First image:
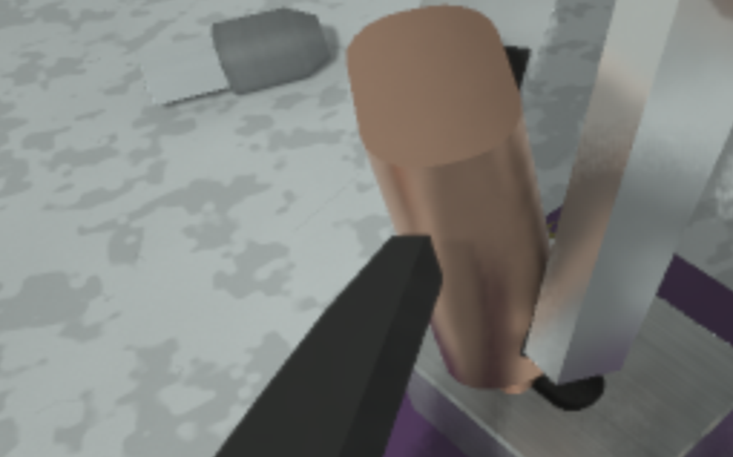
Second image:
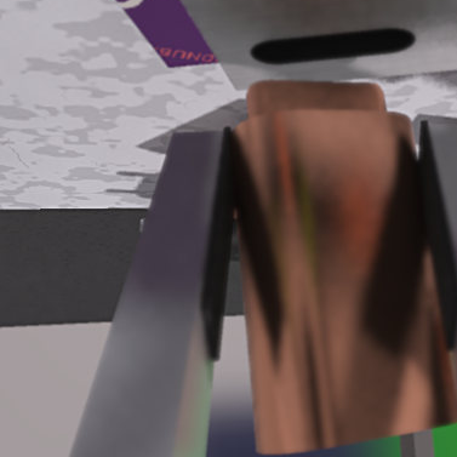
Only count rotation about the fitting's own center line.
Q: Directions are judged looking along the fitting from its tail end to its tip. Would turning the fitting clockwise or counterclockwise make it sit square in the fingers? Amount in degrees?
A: counterclockwise, 22°

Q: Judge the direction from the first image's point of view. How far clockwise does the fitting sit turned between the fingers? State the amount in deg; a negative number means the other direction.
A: 22

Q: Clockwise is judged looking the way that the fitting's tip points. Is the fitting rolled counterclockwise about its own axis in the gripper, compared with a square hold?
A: no

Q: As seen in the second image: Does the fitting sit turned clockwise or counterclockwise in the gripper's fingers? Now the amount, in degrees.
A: clockwise, 22°
